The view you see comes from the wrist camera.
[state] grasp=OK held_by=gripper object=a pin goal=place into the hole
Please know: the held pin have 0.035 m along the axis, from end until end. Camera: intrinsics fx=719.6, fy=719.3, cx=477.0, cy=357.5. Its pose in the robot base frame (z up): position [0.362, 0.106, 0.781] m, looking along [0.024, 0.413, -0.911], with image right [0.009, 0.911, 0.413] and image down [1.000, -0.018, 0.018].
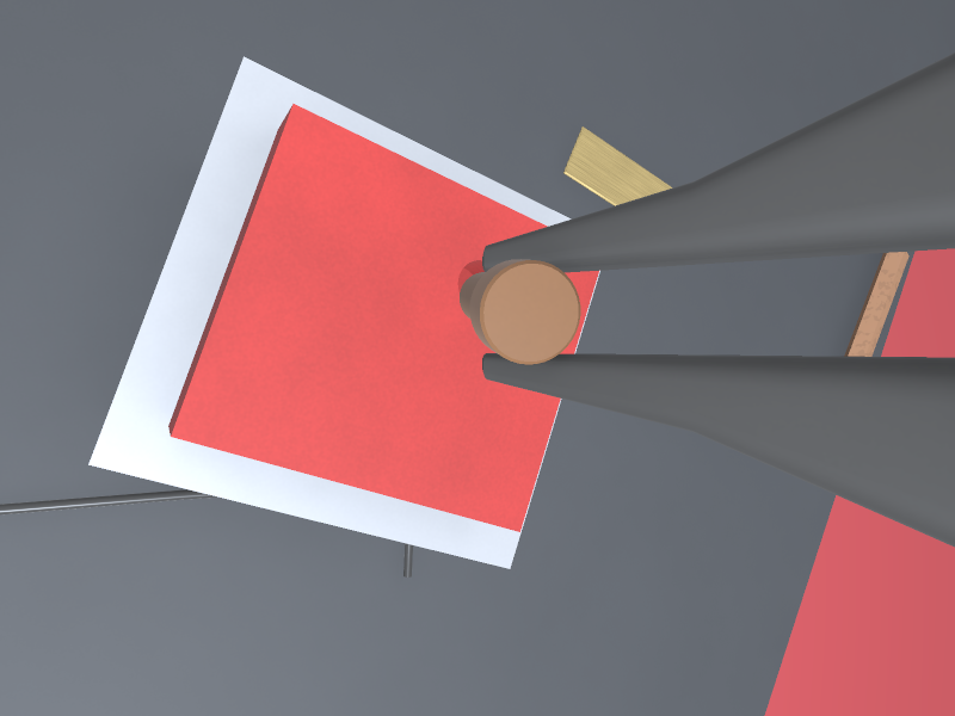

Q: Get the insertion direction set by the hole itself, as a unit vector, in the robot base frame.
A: [0.00, 0.00, -1.00]
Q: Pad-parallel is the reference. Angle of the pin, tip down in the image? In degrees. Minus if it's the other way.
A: -7
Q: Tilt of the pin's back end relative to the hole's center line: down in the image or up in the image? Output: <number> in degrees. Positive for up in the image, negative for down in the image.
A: -5
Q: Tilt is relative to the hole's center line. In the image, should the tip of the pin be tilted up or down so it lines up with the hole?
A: down
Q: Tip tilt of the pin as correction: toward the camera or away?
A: As correction, the tip should be tilted 14° toward the camera.
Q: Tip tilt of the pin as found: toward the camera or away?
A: As found, the tip is tilted 14° away from the camera.
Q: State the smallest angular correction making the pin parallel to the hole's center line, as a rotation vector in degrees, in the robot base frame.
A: [-13, -7, 0]
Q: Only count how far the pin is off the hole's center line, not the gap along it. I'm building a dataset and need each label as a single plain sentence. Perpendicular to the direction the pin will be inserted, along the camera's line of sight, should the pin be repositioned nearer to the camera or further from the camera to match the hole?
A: It should be repositioned further from the camera.
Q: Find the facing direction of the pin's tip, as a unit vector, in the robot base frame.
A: [-0.13, 0.22, -0.97]
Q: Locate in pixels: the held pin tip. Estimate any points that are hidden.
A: [483, 297]
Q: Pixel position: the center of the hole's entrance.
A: [480, 284]
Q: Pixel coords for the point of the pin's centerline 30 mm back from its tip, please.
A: [522, 310]
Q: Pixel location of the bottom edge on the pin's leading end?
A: [485, 315]
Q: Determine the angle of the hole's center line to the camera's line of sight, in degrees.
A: 25 deg
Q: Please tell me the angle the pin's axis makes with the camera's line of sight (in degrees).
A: 13 deg
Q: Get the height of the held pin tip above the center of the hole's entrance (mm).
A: 11.1 mm
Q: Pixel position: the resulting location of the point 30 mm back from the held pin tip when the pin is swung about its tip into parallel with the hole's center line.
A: [562, 286]
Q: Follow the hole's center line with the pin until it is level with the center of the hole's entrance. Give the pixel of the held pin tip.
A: [460, 300]
